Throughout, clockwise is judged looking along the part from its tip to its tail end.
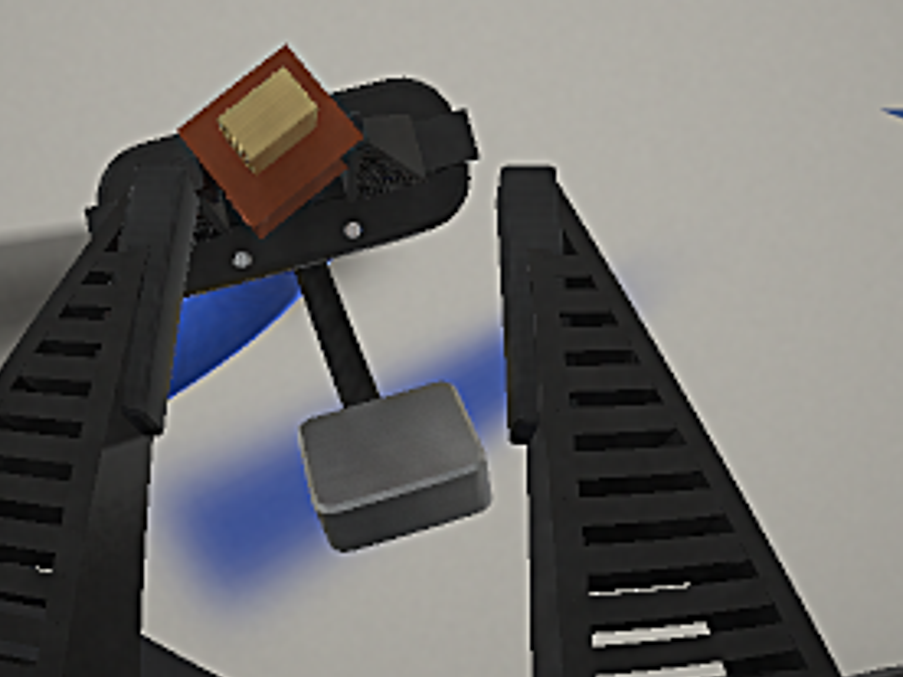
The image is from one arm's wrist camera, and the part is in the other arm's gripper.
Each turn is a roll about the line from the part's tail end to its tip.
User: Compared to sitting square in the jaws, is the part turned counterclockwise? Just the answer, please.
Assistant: Yes
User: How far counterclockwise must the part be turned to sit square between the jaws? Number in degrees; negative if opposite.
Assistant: -25
